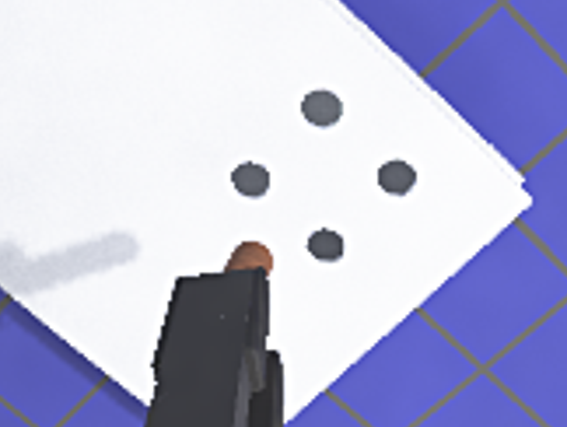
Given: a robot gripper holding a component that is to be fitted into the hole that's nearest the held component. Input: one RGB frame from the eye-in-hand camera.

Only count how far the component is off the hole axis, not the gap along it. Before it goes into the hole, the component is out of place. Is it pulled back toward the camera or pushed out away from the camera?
Pushed out
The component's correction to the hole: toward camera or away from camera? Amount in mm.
Toward camera, 2 mm.
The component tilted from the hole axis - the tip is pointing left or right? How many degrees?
Hard to tell from this view: probably between 15° left and 34° right. A closer look or another angle would help.
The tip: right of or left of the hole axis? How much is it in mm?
Right, 4 mm
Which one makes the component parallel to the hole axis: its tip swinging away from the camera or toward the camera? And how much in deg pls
Unclear from this view: probably between 11° toward and 42° away. A closer look or another angle would help.
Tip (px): (253, 259)
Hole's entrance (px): (249, 181)
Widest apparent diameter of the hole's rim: 41 px
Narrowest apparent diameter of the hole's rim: 38 px
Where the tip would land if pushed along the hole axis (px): (268, 195)
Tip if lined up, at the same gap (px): (230, 243)
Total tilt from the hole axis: 7°
